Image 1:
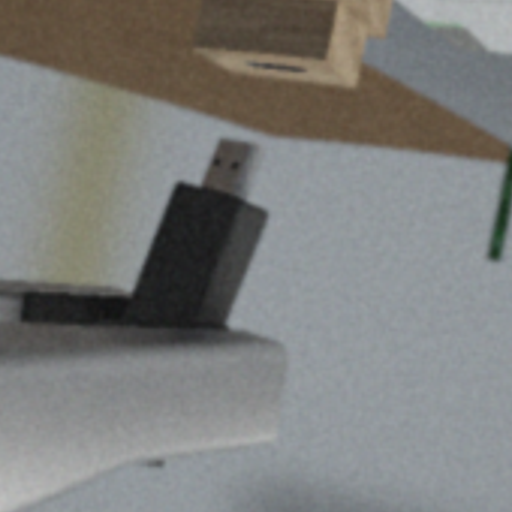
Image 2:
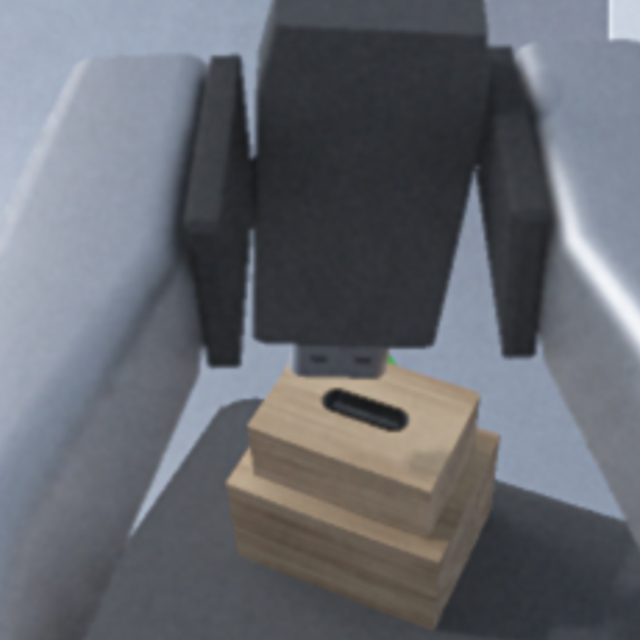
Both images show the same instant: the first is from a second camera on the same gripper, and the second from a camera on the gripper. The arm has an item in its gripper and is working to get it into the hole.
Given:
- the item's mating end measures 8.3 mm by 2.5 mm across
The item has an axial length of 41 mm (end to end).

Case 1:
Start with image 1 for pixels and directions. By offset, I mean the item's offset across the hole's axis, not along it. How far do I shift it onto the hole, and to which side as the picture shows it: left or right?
1.9 mm to the right

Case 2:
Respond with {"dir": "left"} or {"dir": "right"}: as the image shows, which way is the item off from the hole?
{"dir": "left"}

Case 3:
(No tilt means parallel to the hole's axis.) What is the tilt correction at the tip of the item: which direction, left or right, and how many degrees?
Left, 10°

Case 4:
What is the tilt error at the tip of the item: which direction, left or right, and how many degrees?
Right, 10°

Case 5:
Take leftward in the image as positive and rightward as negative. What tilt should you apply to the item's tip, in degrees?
10°

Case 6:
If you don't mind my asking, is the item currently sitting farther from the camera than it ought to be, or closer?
closer

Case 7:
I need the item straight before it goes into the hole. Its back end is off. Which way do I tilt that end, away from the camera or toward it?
Away from the camera.
